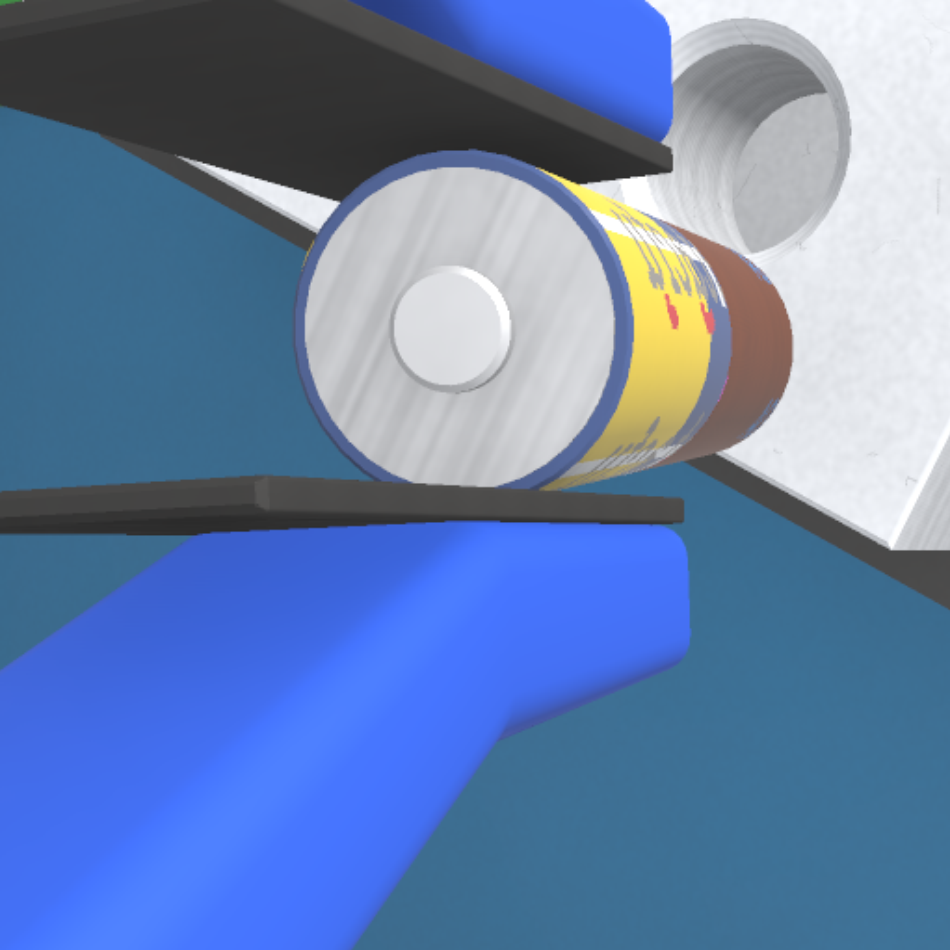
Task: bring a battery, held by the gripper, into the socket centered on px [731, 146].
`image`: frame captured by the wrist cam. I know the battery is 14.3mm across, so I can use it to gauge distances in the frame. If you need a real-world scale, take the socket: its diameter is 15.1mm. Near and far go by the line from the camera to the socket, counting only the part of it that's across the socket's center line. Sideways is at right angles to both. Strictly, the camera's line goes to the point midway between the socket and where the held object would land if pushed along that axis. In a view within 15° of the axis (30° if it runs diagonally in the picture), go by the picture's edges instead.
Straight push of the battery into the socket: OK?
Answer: No. Swing the battery's tail end 15 degrees away from the camera, pivoting on its leading end. Shift the battery 1.4 cm up in the image and 0.6 cm away from the camera. Then guide it straight in.
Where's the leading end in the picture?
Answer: [687, 348]
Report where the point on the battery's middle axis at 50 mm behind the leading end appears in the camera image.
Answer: [457, 330]
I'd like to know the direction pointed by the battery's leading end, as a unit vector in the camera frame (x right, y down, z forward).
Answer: [0.17, -0.09, 0.98]
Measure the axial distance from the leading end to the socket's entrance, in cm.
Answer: 0.9 cm
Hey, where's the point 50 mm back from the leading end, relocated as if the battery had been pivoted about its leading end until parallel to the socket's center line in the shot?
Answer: [181, 235]
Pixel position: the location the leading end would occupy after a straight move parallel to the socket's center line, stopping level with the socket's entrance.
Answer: [741, 361]
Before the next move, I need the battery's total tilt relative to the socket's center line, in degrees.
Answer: 15 degrees
